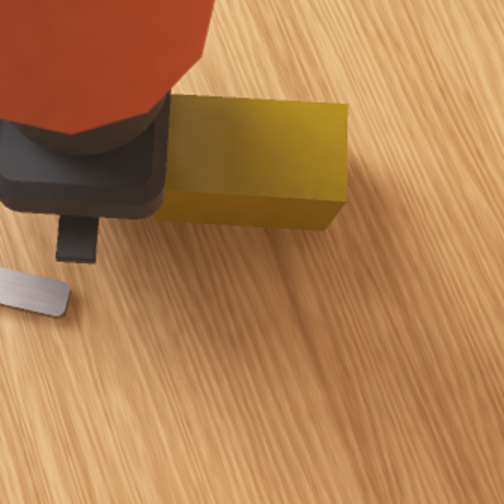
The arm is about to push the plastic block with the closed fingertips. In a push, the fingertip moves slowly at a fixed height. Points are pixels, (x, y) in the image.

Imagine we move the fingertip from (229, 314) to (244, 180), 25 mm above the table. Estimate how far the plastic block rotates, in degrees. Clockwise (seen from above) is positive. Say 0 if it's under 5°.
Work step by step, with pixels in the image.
In the image, it goes mostly up.
The center of mass is at (246, 165).
The push's line passes through the center of mass.
Pushing up, through the center of mass, slides it with almost no turn.
Answer: 0
